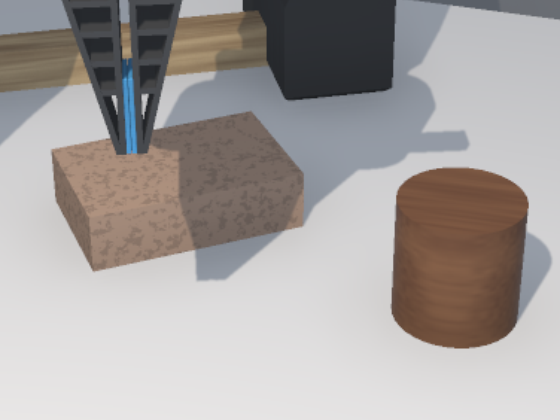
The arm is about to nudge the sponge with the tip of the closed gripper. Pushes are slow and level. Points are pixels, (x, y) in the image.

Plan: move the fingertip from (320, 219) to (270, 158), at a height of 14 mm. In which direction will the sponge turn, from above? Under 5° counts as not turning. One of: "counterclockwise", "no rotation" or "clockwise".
counterclockwise
